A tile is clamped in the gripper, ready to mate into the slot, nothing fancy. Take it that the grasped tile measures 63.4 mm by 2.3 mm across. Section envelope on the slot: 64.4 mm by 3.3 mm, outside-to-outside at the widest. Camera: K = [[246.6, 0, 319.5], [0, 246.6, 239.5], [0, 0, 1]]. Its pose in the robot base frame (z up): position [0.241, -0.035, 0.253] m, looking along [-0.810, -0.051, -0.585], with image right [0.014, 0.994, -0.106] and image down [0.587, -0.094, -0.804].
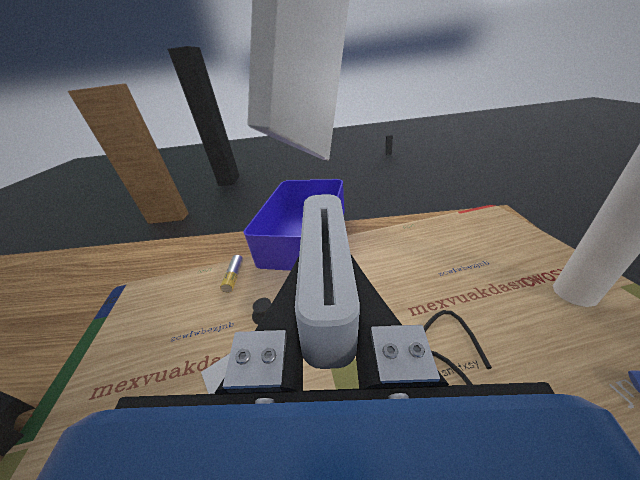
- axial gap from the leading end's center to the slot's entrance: 45.6 mm
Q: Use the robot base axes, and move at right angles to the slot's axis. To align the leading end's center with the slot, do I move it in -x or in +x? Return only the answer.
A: -x
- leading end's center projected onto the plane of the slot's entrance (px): [320, 294]
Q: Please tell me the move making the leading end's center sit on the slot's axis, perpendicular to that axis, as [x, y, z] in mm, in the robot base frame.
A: [-28.0, 2.8, -0.6]
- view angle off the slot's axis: 54 deg
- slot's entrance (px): [325, 243]
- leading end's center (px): [310, 152]
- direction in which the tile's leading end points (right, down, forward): [-0.12, 0.95, 0.28]
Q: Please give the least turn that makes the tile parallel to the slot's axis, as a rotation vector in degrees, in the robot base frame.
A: [10, 19, -1]
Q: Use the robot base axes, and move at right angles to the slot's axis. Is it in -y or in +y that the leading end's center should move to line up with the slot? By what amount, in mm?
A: +y, 2.8 mm
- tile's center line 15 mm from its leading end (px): [318, 76]
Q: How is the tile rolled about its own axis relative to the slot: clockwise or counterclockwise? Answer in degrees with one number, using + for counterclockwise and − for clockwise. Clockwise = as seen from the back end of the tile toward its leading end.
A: -9
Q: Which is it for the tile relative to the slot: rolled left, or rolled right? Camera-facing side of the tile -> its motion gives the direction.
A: left
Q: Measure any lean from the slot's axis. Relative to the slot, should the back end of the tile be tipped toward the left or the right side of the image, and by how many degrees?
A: Toward the left side, 10 degrees
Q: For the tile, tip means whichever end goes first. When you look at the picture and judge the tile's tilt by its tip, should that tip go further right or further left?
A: The tip should go further right.
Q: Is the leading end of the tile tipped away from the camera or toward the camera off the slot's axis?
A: toward
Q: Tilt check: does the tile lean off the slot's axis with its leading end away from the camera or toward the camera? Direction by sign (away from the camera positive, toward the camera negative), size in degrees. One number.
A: -19
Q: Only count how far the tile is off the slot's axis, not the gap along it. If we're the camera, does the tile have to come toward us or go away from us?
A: away from us
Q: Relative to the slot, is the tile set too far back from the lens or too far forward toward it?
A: Too far forward toward the lens, 28.0 mm.
